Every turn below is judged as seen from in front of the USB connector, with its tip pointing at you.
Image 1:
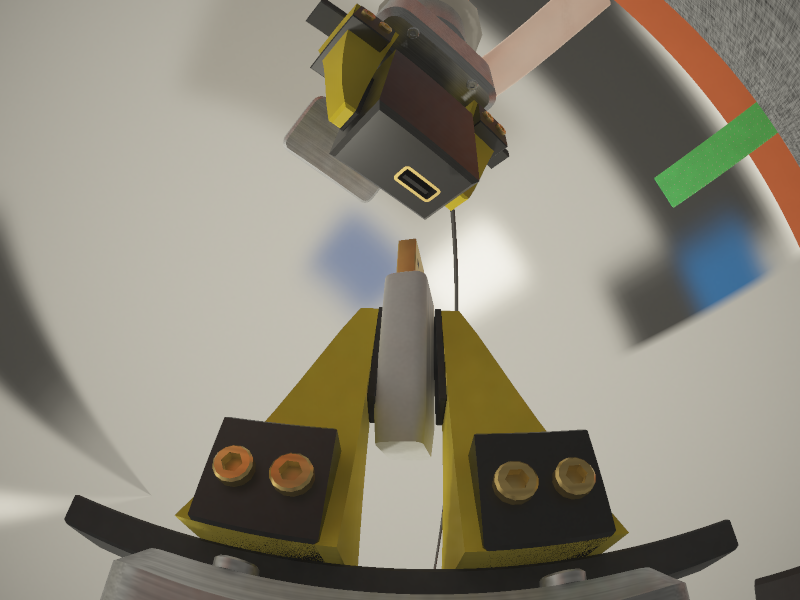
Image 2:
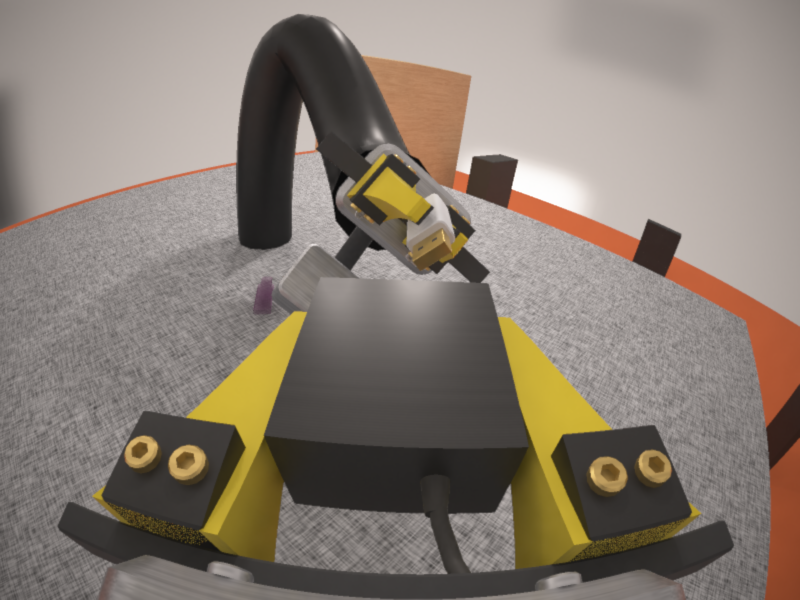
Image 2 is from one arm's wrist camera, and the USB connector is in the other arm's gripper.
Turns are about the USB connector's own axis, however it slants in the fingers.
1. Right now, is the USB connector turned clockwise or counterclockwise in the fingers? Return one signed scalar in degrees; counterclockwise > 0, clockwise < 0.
-12

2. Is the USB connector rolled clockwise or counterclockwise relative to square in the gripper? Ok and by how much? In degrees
12 deg clockwise

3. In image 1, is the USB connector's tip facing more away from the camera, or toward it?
away
